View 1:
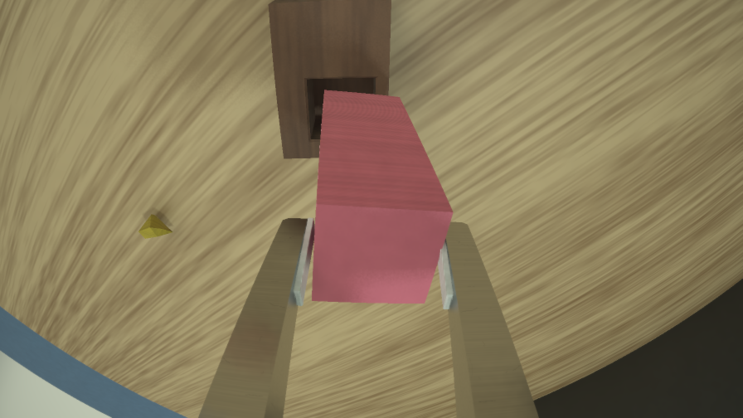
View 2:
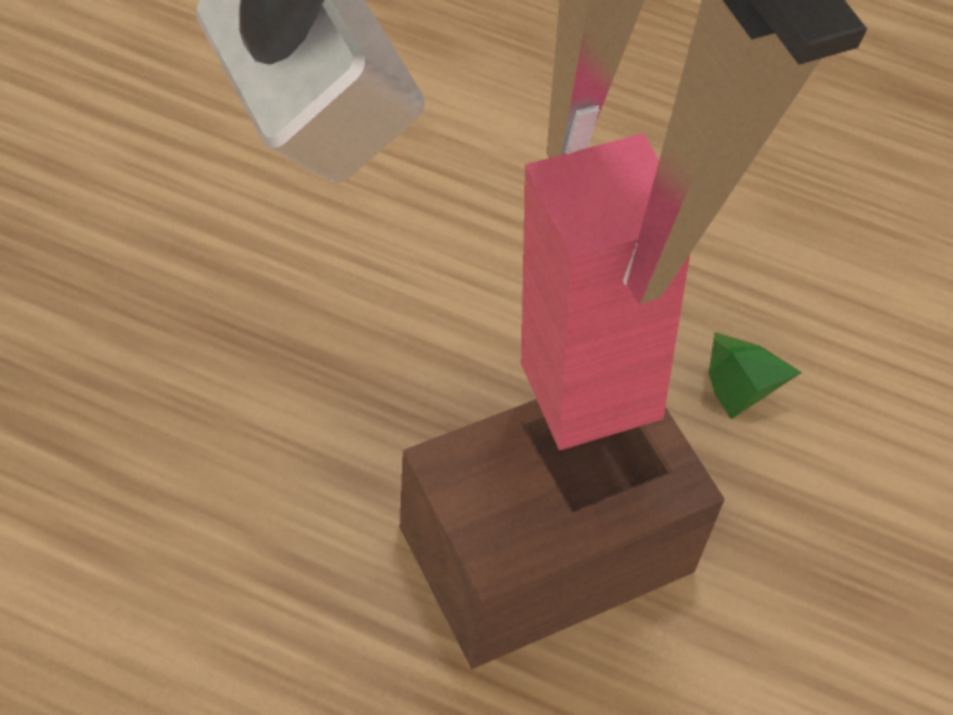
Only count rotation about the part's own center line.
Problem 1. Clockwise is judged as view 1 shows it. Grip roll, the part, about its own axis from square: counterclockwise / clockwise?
Clockwise
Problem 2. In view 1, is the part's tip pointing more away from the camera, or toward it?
Away
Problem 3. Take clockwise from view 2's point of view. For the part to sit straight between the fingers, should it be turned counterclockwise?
Yes
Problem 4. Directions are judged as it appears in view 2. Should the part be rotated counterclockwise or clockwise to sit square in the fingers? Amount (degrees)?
Counterclockwise, 7°
